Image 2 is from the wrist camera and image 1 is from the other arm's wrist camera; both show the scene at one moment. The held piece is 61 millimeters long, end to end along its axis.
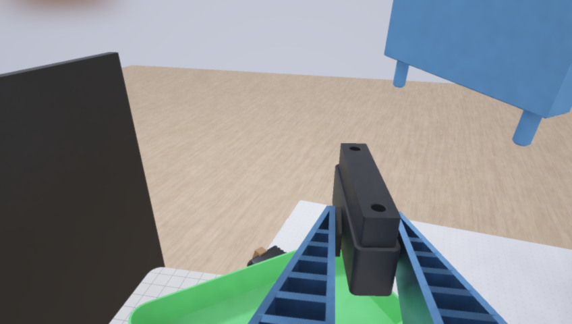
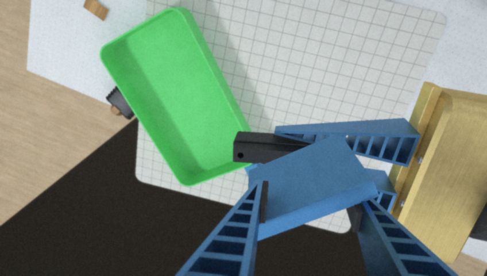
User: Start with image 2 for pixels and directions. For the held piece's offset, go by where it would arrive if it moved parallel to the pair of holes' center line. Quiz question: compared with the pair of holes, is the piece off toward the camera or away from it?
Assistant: Toward it

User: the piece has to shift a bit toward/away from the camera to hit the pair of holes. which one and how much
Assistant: away, 18.3 mm

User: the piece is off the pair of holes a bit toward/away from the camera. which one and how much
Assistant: toward, 18.3 mm

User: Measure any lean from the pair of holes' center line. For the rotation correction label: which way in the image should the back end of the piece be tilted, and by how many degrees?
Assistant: Left, 5°

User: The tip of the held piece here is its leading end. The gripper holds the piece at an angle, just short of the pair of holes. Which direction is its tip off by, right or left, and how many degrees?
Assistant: Left, 5 degrees

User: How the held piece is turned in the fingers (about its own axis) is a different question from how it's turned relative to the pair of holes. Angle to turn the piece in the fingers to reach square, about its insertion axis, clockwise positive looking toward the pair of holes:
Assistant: +27°

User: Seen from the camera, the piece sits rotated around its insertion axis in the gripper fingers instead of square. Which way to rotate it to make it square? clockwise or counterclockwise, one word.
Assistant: clockwise

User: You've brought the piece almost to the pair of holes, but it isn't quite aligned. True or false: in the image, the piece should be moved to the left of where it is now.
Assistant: True

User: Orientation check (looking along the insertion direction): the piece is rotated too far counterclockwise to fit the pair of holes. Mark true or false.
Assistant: True
